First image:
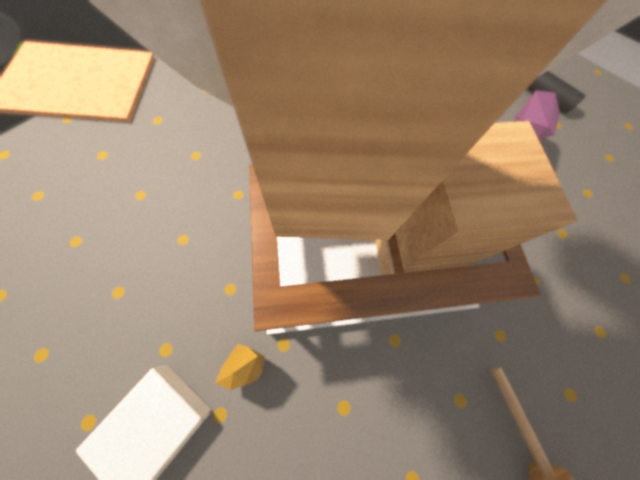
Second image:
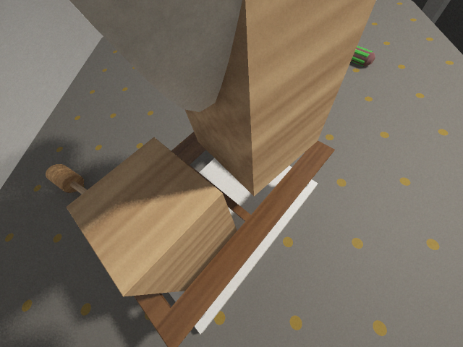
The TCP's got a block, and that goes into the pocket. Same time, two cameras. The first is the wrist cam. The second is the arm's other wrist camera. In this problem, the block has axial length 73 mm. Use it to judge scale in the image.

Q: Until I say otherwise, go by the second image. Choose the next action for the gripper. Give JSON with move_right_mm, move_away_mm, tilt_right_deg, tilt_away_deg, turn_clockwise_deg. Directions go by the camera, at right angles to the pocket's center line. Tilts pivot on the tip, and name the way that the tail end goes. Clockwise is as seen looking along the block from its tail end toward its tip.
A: {"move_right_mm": -5.3, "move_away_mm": 4.0, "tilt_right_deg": 0, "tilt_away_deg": 0, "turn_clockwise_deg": -7}
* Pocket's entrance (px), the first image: (331, 226)
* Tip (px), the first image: (331, 189)
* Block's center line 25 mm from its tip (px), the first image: (341, 139)
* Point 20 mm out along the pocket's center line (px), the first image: (336, 203)
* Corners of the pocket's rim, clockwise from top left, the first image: (273, 183), (373, 176), (395, 273), (280, 286)
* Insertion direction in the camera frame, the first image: [-0.05, 0.34, 0.94]
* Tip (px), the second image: (255, 141)
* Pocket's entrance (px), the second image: (245, 157)
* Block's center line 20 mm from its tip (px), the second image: (254, 107)
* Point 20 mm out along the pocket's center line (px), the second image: (243, 132)
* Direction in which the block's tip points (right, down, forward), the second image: [0.12, 0.49, 0.87]
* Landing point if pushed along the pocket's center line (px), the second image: (255, 163)
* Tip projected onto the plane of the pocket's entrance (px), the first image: (327, 211)

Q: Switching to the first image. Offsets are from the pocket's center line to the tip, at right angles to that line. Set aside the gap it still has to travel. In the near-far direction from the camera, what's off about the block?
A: It's too far from the camera.

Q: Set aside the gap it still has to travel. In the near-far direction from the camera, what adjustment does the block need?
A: Move it nearer the camera.
